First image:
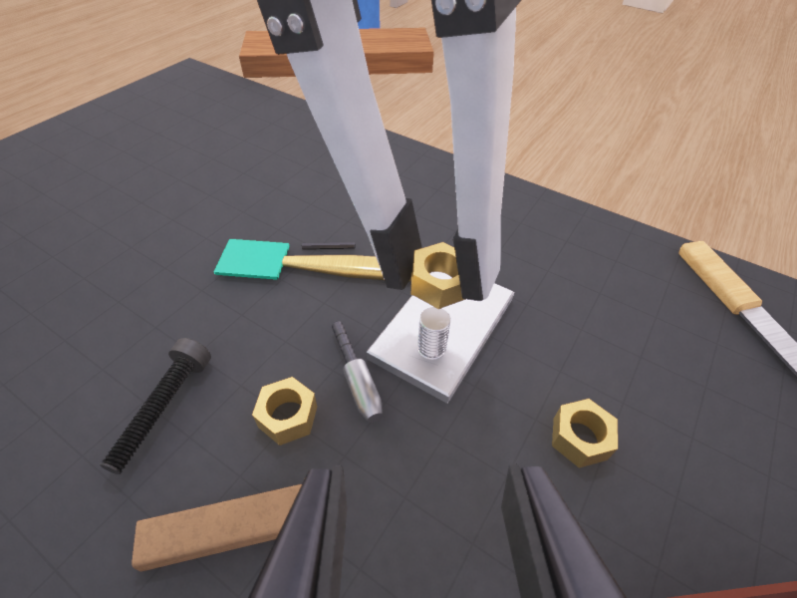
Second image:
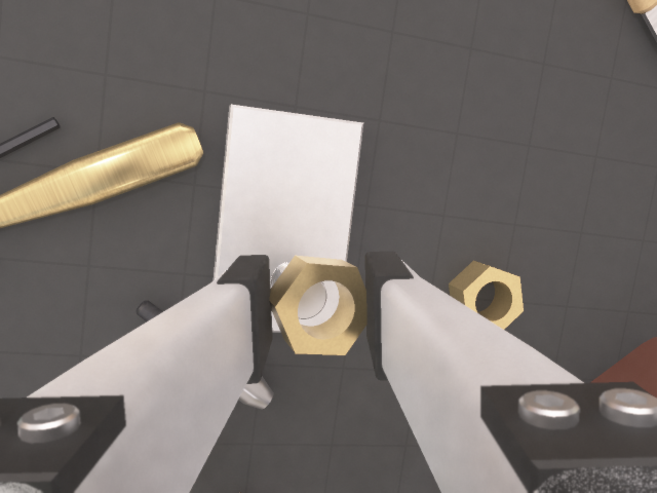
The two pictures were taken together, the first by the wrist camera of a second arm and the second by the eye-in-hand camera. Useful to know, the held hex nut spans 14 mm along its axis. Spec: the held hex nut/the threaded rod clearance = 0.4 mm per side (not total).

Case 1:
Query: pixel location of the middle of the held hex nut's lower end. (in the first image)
[438, 285]
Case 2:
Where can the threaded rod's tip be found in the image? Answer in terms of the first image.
[435, 318]
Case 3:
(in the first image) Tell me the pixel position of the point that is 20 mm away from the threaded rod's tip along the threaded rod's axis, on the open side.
[438, 291]
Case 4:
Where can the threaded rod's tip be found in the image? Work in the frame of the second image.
[305, 297]
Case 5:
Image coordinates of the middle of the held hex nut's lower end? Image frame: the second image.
[312, 299]
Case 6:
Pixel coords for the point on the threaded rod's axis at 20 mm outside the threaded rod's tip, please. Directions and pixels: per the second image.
[319, 313]
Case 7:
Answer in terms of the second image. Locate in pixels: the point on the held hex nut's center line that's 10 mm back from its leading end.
[322, 307]
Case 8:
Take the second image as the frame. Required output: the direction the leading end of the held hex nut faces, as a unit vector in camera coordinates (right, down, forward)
[-0.30, -0.14, 0.94]
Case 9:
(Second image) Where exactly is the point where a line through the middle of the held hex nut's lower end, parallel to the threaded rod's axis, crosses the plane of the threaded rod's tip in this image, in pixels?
[300, 285]
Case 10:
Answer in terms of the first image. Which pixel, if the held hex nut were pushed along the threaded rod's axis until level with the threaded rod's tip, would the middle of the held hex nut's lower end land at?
[435, 310]
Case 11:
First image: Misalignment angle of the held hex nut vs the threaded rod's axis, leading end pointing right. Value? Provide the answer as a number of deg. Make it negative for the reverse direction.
-3
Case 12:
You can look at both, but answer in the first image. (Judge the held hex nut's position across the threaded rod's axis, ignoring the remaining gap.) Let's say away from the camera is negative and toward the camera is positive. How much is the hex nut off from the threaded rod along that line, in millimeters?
-5 mm
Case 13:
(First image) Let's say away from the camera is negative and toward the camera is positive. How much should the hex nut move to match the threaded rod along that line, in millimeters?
+5 mm
